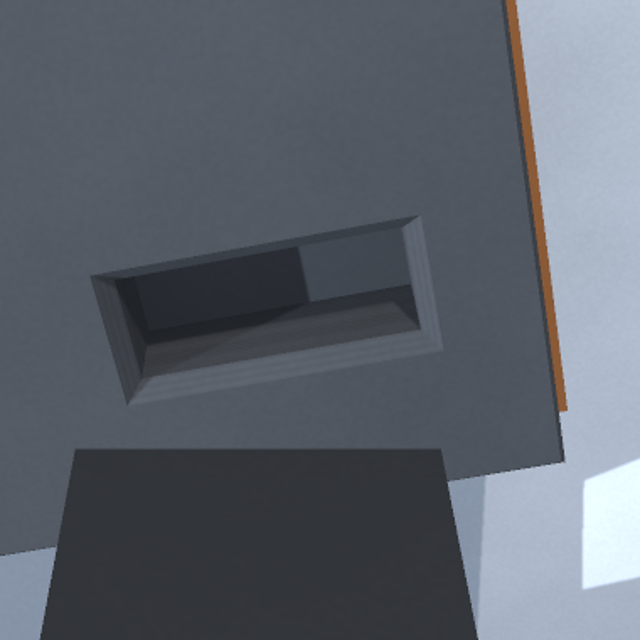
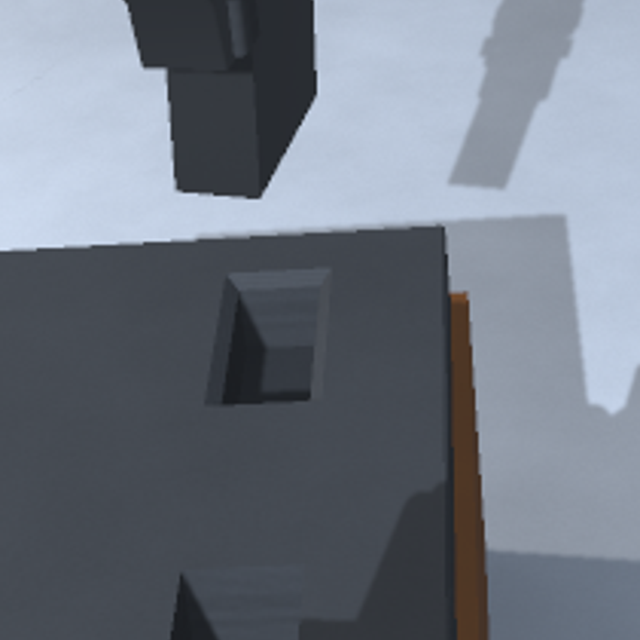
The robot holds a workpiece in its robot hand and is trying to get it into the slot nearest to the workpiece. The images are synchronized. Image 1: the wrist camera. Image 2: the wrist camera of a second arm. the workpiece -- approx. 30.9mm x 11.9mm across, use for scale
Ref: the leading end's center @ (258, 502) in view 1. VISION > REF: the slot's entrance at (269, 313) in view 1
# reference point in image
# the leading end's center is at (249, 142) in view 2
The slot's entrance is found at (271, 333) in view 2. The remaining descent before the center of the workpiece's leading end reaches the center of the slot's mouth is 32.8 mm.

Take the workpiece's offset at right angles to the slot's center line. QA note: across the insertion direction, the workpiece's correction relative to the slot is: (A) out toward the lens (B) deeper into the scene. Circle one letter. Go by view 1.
A

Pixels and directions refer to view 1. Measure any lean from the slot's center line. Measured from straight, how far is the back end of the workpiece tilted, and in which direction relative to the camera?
3°, away from the camera

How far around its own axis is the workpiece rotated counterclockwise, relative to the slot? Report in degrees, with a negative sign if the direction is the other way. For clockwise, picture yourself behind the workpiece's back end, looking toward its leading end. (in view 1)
-12
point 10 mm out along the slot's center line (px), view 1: (269, 361)
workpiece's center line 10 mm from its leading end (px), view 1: (258, 583)
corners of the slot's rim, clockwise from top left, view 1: (112, 288), (404, 235), (423, 338), (140, 388)
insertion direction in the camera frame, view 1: [0.00, -0.43, 0.90]
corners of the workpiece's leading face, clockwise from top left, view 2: (239, 89), (317, 96), (260, 200), (175, 192)
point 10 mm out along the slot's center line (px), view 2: (264, 276)
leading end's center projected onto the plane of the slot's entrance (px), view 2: (273, 338)
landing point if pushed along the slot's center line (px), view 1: (258, 319)
